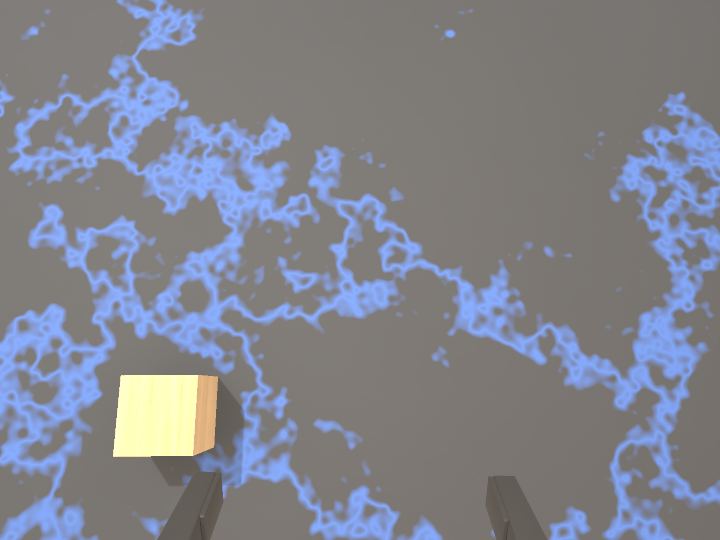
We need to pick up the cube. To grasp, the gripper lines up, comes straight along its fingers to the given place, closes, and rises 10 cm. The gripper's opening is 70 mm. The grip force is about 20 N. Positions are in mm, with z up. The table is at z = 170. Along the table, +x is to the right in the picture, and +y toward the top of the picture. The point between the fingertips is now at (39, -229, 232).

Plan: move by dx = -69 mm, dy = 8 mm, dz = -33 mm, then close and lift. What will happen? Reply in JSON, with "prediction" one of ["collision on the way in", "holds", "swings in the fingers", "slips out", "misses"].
{"prediction": "misses"}
